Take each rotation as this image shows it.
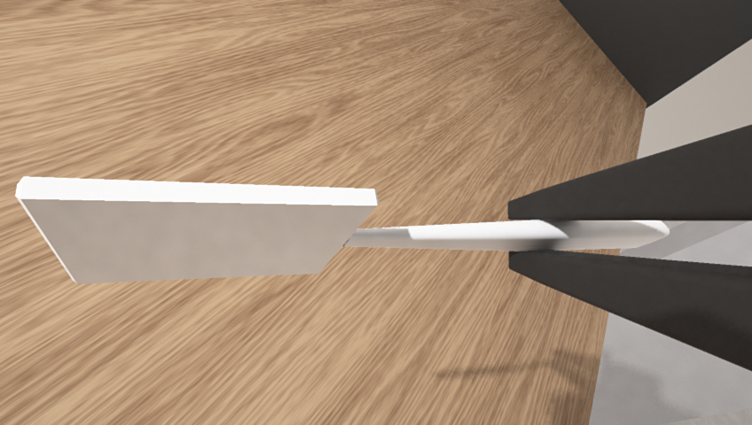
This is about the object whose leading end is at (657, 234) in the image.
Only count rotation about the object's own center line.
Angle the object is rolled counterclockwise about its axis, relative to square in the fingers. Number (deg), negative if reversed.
24
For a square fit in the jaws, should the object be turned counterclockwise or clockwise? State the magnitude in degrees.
clockwise, 24°
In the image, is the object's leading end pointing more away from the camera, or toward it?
away
